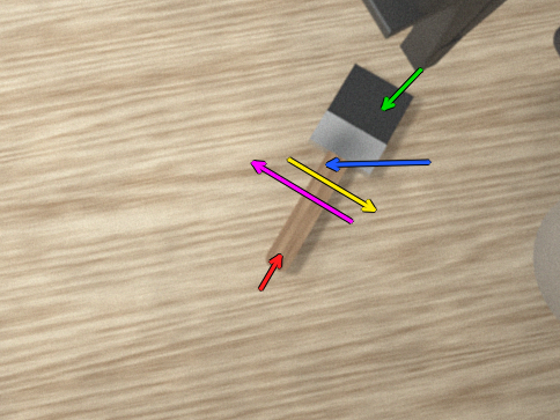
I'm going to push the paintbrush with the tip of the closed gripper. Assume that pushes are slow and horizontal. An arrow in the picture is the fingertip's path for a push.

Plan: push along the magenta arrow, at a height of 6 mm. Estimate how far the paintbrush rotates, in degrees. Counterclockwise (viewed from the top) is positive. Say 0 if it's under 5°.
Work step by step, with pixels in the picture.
The push goes from (351, 221) to (253, 162).
In the picture, it goes mostly left.
The center of mass is at (341, 152).
The push's line passes below the center of mass.
Pushing left, below the center of mass, turns it clockwise.
Answer: -46
